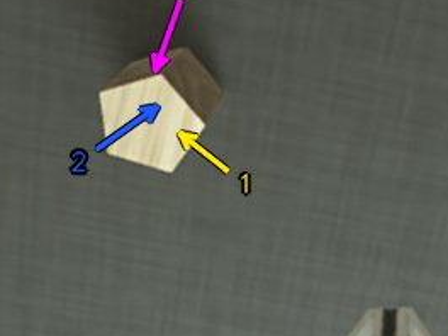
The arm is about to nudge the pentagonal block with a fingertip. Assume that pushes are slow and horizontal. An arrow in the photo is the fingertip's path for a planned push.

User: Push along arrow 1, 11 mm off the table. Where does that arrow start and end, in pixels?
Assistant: From (226, 170) to (181, 134)

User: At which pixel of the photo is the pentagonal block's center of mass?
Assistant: (162, 107)

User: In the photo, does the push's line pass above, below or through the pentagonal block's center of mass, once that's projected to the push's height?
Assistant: Below it

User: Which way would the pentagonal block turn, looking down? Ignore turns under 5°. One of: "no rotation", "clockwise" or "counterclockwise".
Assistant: clockwise
